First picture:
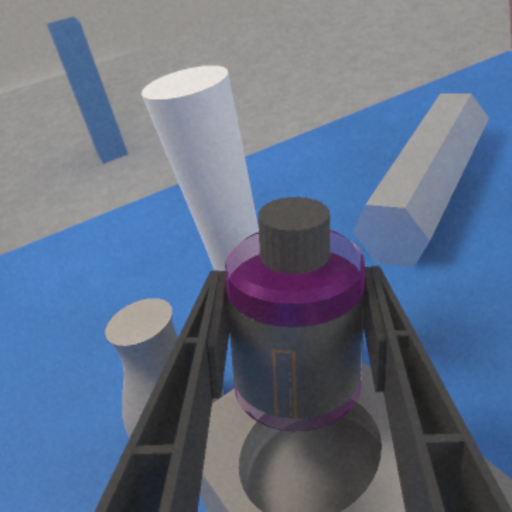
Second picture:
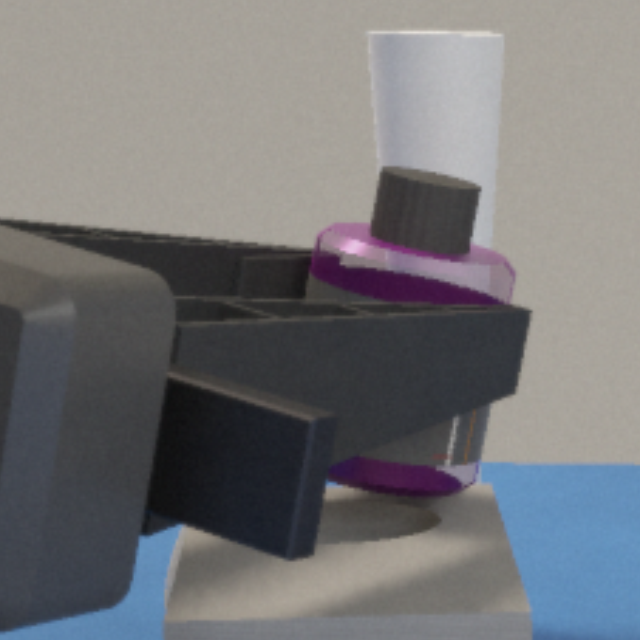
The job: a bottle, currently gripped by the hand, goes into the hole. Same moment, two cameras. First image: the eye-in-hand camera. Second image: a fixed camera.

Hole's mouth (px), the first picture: [309, 450]
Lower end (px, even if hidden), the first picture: [298, 386]
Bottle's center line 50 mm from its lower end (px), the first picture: [294, 229]
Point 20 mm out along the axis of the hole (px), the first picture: [293, 396]
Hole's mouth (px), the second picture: [331, 521]
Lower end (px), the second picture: [377, 472]
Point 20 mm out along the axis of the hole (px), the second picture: [329, 409]
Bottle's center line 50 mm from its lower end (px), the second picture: [426, 204]
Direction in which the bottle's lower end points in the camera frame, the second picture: [-0.22, 0.96, 0.19]
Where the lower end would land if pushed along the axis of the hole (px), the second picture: [377, 504]
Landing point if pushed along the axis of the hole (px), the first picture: [302, 401]
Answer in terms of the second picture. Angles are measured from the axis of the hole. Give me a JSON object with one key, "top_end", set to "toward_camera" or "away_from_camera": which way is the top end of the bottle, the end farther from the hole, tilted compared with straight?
{"top_end": "toward_camera"}
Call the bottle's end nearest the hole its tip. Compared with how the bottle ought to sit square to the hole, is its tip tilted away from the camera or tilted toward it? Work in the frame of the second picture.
Away from the camera
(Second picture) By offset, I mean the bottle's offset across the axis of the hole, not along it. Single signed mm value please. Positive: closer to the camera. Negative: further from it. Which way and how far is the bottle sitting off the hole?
-14.3
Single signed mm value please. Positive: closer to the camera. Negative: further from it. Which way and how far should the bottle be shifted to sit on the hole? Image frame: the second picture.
14.3
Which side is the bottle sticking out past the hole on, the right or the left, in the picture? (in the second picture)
right
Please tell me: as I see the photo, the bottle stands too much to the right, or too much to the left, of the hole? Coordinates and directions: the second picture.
Too much to the right
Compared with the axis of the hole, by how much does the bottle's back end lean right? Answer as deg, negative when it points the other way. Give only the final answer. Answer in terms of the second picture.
11
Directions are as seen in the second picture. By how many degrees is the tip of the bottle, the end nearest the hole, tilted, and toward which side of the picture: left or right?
11° to the left
